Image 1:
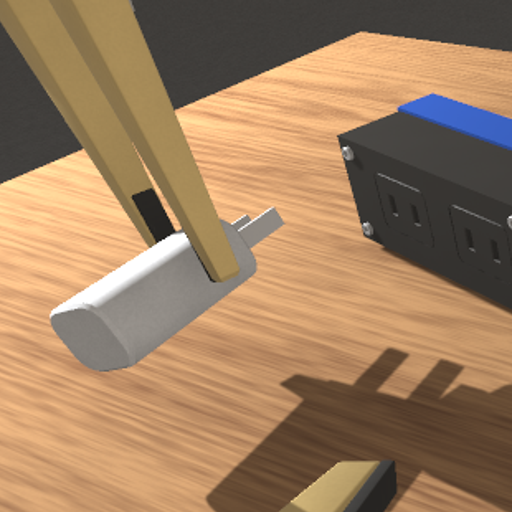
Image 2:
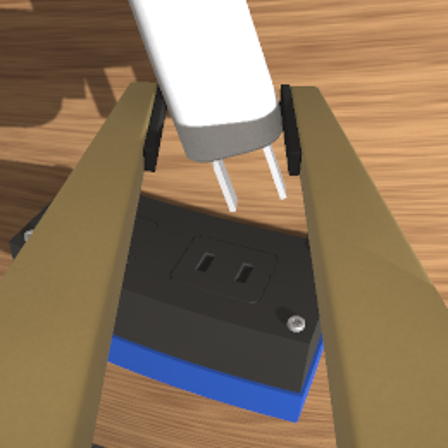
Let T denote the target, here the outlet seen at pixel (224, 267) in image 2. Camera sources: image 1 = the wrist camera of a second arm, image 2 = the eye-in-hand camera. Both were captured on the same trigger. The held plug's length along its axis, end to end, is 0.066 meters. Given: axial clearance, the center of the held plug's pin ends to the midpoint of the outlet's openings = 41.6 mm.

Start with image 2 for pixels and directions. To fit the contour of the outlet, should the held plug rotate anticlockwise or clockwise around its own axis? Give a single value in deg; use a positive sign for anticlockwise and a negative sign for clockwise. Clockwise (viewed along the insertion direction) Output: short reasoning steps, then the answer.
Across its tip, its midline runs from (231, 206) to (286, 192)
Matched to the outlet, that would run from (233, 200) to (285, 198)
So it's rolled about 20° anticlockwise
=> -20

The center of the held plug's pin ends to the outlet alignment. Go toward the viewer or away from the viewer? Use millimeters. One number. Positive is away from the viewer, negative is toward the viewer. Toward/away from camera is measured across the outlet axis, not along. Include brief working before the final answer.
Image 2: tip at (258, 199), outlet at (224, 267)
Image 1: tip at (265, 219), outlet at (404, 210)
Let g be the gap along the axis, d the offset away from image 2's camera, and s the offset to the right in image 2
s ≈ 8.3 mm
In image 2 it looks 17.6 mm out along the axis: 0.69 g + 0.72 d - 0.02 s = 17.6
In image 1 it looks -16.7 mm across the axis (down is positive): 0.97 d - 0.22 s = -16.7
Solving: g = 41.7 mm, d = -15.3 mm
=> 15.3

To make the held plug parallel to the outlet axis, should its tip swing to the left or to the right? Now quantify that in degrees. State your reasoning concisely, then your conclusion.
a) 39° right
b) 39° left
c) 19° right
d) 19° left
Tip at (258, 199)
50 mm back along its center line: (194, 17)
If it were straight, that would be at (269, 16)
The difference has a component of 75.7 px to the left
At about 4.6 px/mm, that's 75.7 / 4.6 = 16.5 mm
Its rear end leans asin(16.5 / 50) = 19° that way, so its tip points to the right
=> d

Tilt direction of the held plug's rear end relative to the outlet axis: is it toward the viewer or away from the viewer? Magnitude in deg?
6° away

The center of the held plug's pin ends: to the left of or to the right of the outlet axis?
Right

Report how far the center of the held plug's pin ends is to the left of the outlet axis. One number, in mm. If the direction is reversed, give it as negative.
-8.3
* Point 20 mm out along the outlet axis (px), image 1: (354, 234)
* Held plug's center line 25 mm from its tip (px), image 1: (206, 259)
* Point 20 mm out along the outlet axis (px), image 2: (226, 221)
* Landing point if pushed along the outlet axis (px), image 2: (250, 305)
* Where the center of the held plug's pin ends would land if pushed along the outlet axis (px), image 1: (375, 170)

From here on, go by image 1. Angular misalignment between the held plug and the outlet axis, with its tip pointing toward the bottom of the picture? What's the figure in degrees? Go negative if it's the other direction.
-10
